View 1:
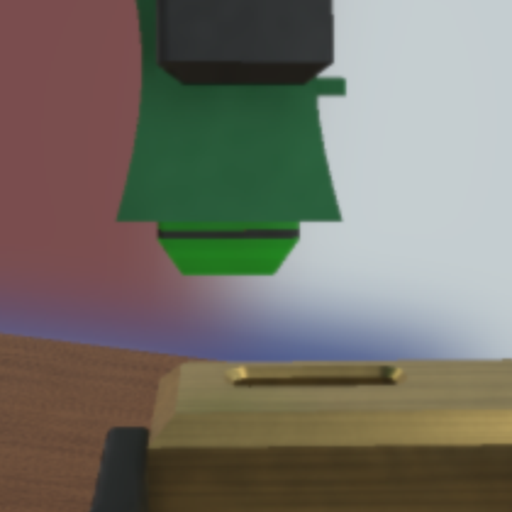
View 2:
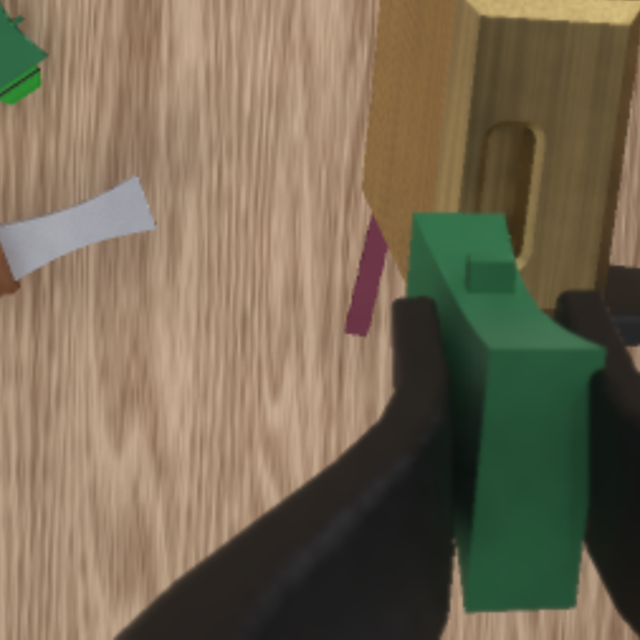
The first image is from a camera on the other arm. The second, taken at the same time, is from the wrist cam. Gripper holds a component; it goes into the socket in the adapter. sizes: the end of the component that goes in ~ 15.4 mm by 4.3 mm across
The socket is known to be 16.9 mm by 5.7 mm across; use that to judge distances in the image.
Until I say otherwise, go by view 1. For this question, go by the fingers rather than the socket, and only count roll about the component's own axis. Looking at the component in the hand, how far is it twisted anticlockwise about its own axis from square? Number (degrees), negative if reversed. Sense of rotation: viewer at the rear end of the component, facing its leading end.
-6
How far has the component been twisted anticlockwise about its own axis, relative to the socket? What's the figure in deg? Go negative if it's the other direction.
1
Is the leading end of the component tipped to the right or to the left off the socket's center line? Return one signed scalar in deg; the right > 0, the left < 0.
-1
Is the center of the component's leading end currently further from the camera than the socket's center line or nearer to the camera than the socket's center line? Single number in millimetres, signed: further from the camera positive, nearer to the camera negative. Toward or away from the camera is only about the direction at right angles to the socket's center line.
9.3
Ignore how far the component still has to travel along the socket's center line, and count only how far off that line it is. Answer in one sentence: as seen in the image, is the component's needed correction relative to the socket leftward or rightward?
Its needed correction is rightward.
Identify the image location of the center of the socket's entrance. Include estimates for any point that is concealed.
(314, 375)
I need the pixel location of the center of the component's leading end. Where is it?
(228, 272)
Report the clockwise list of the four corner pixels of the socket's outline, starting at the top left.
(232, 369), (393, 367), (401, 382), (232, 384)
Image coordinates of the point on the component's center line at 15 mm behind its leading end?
(228, 136)
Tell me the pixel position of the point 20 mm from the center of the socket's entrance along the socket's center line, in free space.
(313, 182)
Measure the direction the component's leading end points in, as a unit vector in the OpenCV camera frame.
[0.00, 1.00, 0.08]
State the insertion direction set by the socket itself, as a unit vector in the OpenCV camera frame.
[0.01, 1.00, 0.08]
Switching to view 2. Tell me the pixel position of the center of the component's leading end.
(436, 296)
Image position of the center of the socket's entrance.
(507, 197)
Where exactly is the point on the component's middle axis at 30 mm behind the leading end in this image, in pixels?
(505, 428)
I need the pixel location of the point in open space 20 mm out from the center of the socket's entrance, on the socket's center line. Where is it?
(557, 262)
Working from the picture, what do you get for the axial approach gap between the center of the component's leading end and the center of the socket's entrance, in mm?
8.9 mm
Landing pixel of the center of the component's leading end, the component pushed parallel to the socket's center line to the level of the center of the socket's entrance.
(420, 265)
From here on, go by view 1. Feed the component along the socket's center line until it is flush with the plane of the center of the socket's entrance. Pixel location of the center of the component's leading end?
(229, 353)
